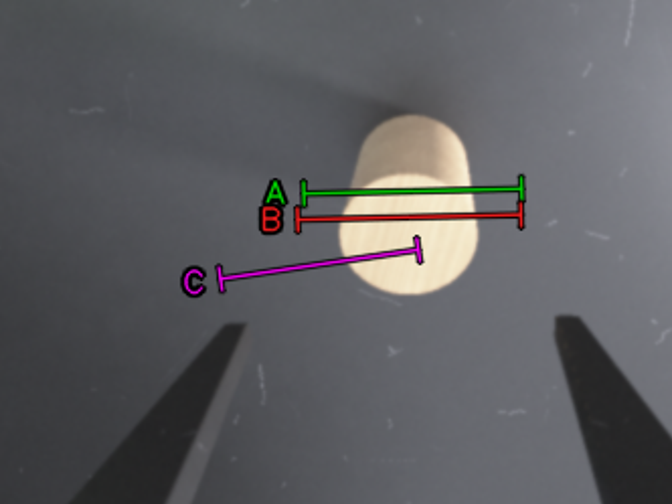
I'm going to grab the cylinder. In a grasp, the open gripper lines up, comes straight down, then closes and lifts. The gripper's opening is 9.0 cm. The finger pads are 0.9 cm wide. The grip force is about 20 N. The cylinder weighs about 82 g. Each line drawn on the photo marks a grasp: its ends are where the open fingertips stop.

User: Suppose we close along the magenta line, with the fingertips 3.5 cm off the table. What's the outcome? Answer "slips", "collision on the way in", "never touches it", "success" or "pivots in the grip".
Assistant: collision on the way in
